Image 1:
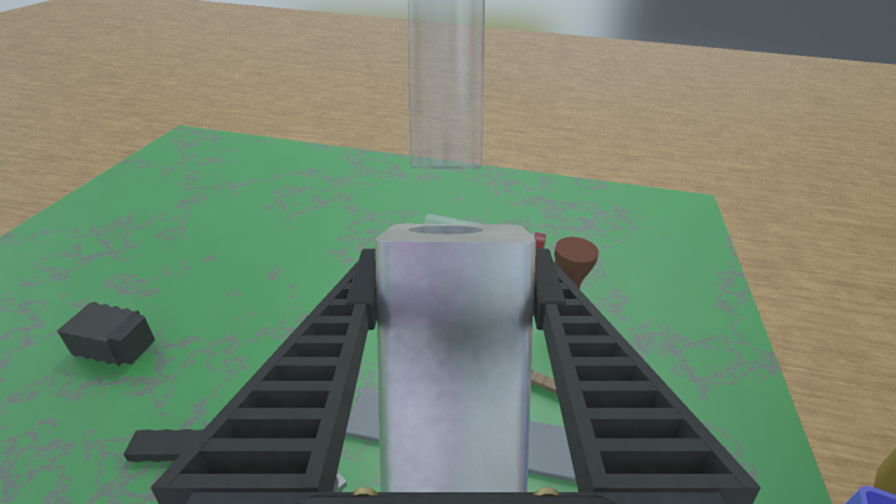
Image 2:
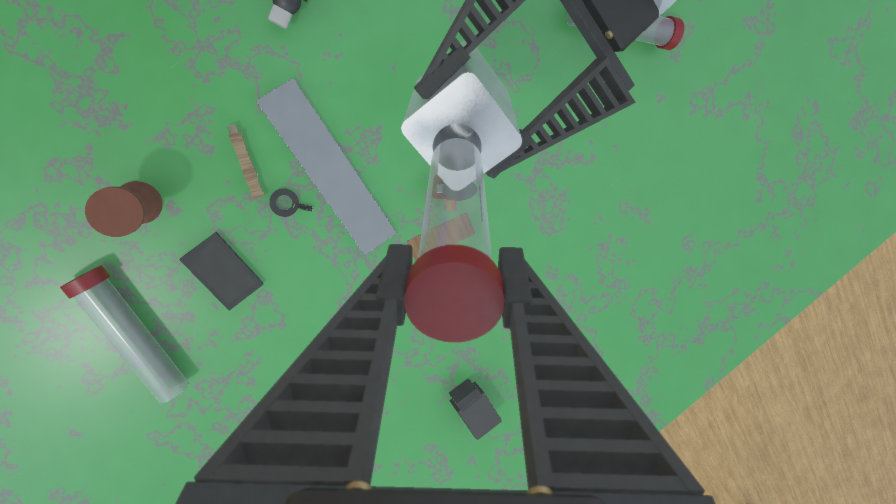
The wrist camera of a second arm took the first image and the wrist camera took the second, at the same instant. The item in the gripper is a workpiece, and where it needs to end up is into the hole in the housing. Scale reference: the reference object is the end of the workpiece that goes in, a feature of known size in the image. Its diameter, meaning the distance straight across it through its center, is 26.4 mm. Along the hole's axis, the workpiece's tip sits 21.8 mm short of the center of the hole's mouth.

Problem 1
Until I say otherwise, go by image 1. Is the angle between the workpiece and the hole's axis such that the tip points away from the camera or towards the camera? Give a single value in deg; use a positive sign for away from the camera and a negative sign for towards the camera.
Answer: 0

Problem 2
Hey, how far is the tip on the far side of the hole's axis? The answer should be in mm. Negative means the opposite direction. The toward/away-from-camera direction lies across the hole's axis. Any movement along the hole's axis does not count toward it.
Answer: 0
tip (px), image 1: [446, 169]
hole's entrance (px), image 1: [445, 229]
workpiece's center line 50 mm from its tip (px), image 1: [446, 20]
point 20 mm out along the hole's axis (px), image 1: [446, 174]
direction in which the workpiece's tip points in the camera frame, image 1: [0.00, 0.99, 0.17]
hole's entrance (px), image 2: [457, 147]
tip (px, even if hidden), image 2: [456, 162]
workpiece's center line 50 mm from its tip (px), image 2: [455, 204]
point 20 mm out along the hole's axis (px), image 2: [456, 161]
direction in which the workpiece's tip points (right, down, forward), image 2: [0.01, -0.52, 0.85]
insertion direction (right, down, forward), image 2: [0.01, -0.52, 0.85]
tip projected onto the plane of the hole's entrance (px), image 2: [457, 147]
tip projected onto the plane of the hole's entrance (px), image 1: [446, 229]
